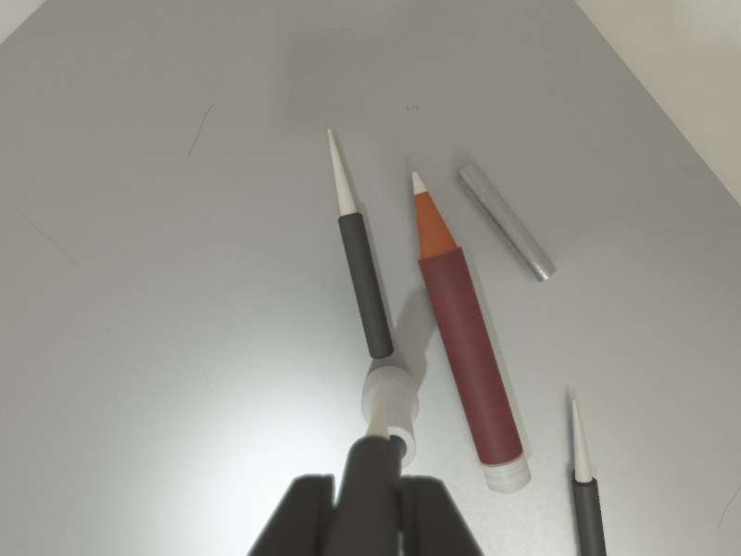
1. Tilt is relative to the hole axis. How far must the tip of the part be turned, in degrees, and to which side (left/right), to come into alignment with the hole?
2 degrees, left

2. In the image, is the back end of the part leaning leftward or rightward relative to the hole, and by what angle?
Leftward, 2°

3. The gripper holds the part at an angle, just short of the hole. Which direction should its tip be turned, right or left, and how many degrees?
Left, 2 degrees

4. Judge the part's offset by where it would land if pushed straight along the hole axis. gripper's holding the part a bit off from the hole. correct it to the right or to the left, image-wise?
to the right

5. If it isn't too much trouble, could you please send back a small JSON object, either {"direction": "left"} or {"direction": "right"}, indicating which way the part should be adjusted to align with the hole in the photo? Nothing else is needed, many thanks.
{"direction": "right"}

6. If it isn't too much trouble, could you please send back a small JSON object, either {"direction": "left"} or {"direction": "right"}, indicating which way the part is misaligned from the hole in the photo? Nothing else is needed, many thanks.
{"direction": "left"}

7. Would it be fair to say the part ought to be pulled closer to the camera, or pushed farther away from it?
pushed

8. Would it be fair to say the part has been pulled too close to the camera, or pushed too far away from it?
pulled

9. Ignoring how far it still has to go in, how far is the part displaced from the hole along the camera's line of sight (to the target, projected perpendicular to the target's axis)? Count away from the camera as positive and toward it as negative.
-23.3 mm
